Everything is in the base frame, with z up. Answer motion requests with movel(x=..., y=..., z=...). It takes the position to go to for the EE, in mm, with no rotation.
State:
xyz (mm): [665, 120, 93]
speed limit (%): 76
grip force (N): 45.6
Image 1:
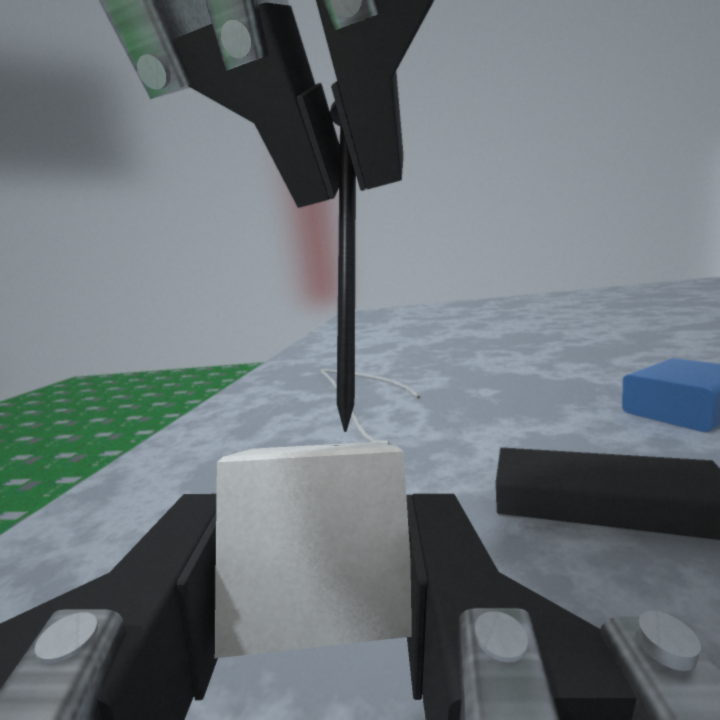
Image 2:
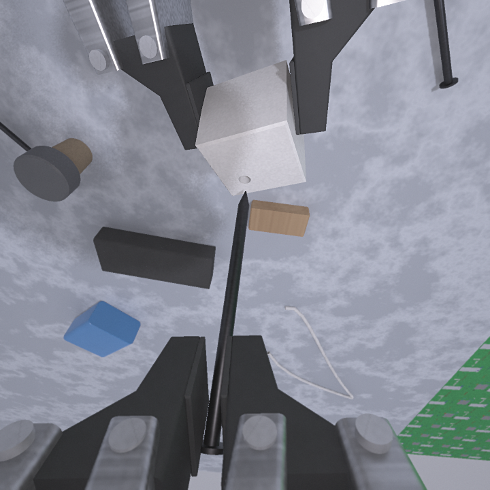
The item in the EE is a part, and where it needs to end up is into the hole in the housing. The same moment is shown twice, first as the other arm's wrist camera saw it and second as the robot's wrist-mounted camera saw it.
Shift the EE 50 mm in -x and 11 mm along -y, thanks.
movel(x=615, y=109, z=93)

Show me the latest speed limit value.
76%
